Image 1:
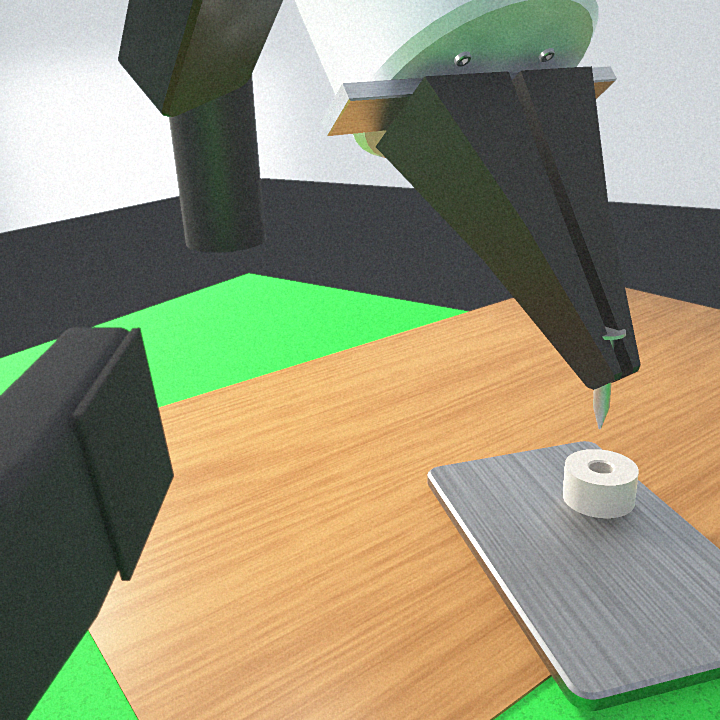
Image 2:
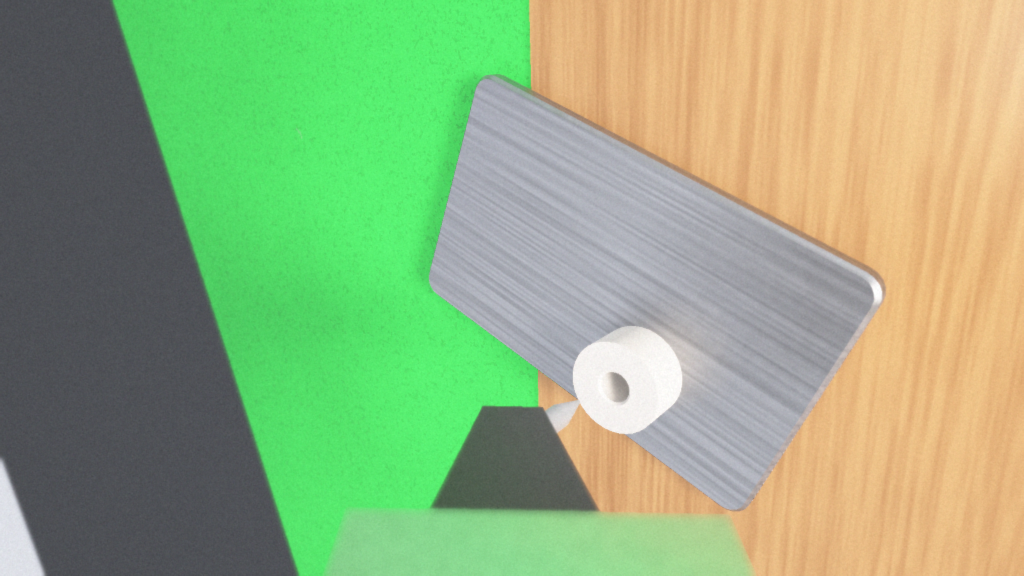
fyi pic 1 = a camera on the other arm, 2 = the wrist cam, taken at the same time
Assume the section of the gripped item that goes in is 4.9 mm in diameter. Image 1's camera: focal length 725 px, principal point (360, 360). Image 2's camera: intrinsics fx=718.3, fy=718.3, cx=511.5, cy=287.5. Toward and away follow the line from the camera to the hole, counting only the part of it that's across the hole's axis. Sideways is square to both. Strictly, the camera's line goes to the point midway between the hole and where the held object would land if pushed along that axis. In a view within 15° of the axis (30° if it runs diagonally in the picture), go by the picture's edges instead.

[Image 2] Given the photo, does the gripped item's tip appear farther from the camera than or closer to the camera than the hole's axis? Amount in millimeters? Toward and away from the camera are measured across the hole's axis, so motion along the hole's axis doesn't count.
Closer, 2 mm
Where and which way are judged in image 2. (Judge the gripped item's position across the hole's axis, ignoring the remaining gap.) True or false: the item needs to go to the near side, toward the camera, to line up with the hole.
False
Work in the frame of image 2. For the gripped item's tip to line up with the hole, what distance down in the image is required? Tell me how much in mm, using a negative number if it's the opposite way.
2
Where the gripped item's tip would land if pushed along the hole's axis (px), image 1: (596, 469)
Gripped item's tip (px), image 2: (578, 401)
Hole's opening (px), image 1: (601, 466)
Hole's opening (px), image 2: (613, 388)
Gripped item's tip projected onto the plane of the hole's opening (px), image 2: (613, 377)
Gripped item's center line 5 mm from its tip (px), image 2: (565, 411)
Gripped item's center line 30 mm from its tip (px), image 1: (606, 336)
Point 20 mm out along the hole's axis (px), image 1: (606, 409)
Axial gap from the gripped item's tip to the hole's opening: 14 mm
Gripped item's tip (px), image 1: (599, 428)
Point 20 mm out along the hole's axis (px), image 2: (563, 423)
